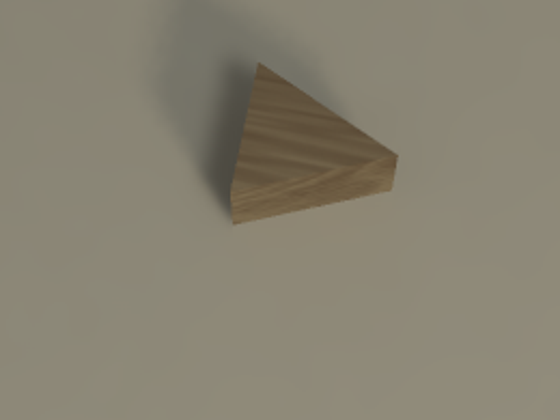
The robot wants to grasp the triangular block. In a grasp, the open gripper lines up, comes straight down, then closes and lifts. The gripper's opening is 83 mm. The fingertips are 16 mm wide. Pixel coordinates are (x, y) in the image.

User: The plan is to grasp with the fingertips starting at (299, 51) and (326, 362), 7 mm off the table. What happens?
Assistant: It's held firmly, and lifts cleanly.
